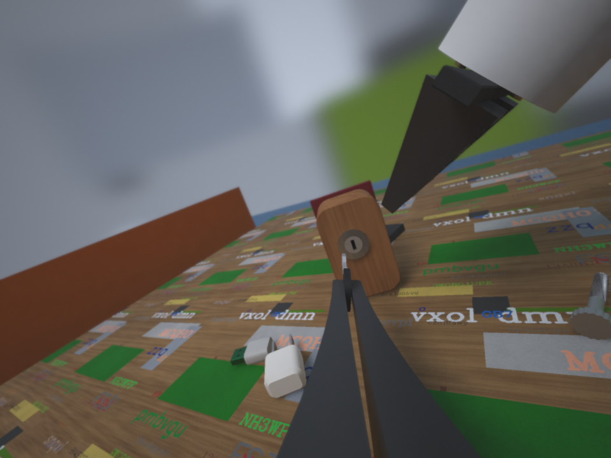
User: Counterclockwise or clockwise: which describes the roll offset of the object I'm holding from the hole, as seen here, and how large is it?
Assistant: Clockwise, 19°.
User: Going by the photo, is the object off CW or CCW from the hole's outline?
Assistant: It's off 19° CW.
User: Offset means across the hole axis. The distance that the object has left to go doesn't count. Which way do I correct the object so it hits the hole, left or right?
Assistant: right
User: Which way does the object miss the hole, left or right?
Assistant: left
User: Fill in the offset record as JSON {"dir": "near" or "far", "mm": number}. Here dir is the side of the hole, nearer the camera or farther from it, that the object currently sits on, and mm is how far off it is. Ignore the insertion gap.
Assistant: {"dir": "near", "mm": 4.2}
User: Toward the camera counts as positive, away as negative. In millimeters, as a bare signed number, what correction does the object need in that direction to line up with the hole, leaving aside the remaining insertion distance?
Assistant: -4.2
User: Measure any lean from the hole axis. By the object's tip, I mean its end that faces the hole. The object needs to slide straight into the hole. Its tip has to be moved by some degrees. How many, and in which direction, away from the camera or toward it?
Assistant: 3 degrees, away from the camera.
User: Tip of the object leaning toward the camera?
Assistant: Yes
